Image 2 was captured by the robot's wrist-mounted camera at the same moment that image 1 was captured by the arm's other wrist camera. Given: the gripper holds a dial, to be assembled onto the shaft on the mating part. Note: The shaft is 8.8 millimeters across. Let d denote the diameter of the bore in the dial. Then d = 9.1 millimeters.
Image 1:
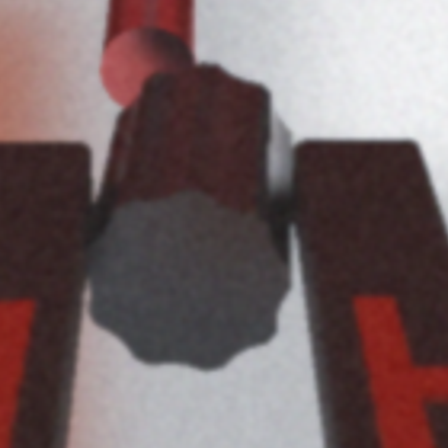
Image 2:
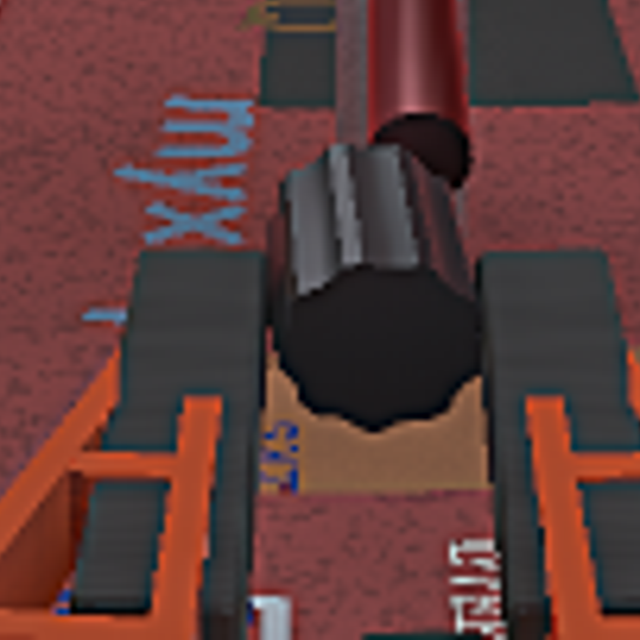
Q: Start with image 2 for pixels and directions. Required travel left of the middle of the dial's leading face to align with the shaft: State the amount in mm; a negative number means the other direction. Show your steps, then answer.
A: Leading end at [362, 221], shaft at [420, 158]
Gap along the axis ≈ 12.1 mm
Pushed straight on, it lands at [362, 155]
Its miss has a component of 57.4 px left
Scale that way ≈ 12.18 px/mm
Offset = 57.4 / 12.18 = 4.7 mm
So: -4.7

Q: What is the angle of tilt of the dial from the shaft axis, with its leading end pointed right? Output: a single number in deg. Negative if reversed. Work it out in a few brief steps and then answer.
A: Leading end at [362, 221]
10 mm back along its center line: [371, 283]
If it were straight, that would be at [361, 283]
The difference has a component of 9.9 px right
At about 13.74 px/mm, that's 9.9 / 13.74 = 0.7 mm
Its tail end leans asin(0.7 / 10) = 4° that way, so its leading end points left
So: -4

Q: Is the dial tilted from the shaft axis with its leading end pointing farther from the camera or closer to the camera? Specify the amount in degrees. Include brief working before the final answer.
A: If it were straight, the dial would be seen about 28° from end-on
It's seen about 29° from end-on
Its tail end leans 29 - 28 = 1° farther from the camera, so its leading end points closer to the camera
So: Closer, 1 degree

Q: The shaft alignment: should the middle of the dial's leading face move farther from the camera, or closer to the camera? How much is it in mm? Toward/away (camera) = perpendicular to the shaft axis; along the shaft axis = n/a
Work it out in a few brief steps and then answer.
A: Image 2: leading end at [362, 221], shaft at [420, 158]
Image 1: leading end at [202, 141], shaft at [148, 71]
Let g be the gap along the axis, d the offset away from image 2's camera, and s the offset to the right in image 2
s ≈ -4.7 mm
In image 2 it looks 5.0 mm out along the axis: 0.45 g + 0.89 d + 0.03 s = 5.0
In image 1 it looks 5.4 mm out along the axis: 0.45 g - 0.89 d + 0.07 s = 5.4
Solving: g = 12.1 mm, d = -0.3 mm
So: Farther, 0.3 mm

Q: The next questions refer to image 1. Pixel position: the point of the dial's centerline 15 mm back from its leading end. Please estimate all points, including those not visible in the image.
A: [190, 245]

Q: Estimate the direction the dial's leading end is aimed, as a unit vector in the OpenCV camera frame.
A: [0.07, -0.32, 0.94]

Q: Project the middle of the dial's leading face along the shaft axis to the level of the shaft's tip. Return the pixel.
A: [201, 73]
